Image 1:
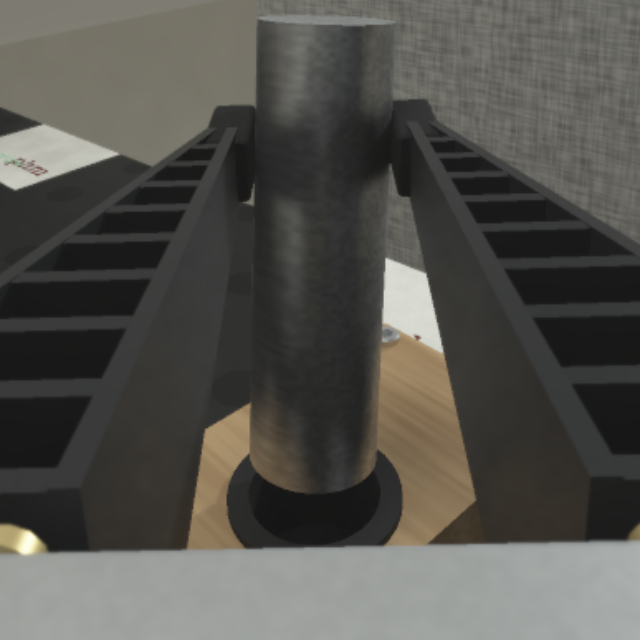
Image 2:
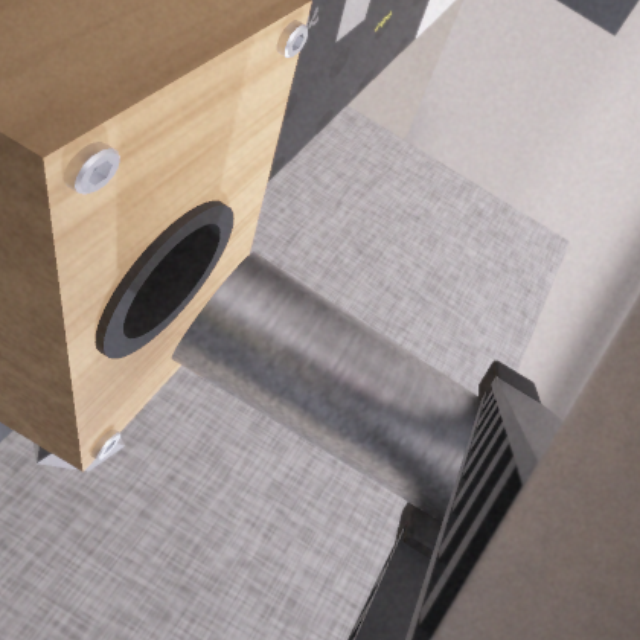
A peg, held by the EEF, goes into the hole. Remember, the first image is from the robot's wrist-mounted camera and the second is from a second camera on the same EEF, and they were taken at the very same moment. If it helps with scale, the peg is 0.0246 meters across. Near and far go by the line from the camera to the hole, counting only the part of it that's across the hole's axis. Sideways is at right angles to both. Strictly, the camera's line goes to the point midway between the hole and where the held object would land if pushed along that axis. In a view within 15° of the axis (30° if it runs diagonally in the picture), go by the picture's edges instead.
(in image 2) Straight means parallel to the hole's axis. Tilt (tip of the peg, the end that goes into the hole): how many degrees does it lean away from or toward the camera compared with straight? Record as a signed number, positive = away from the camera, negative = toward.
-9°
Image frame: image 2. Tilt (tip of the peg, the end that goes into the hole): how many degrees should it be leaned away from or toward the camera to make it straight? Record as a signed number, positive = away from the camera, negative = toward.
9°
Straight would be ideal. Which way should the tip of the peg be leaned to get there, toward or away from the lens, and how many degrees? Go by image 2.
Away from the lens, 9°
